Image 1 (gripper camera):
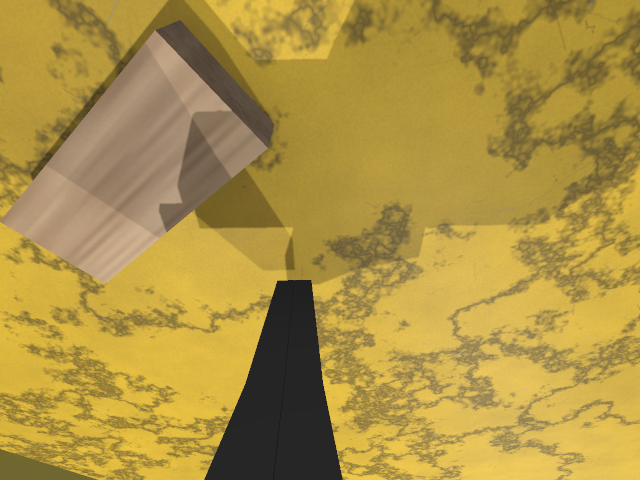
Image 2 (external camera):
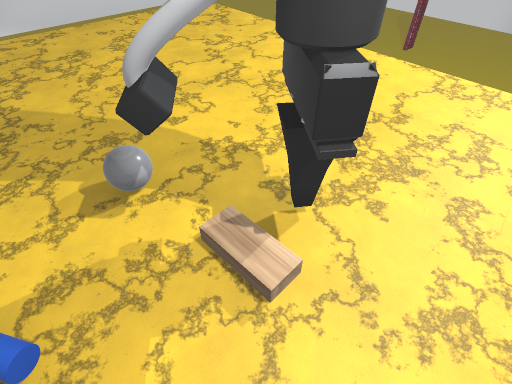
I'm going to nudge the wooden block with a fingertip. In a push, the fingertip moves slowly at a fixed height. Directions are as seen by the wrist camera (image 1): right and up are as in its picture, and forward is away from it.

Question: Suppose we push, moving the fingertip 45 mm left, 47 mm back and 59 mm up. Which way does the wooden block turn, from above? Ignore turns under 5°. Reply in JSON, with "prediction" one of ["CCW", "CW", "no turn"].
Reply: {"prediction": "CCW"}

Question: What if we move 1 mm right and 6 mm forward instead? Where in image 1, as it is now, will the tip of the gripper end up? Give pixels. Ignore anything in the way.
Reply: (298, 289)

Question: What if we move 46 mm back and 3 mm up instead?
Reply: (282, 309)

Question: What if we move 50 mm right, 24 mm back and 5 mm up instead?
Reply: (450, 288)

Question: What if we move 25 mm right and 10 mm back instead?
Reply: (364, 296)
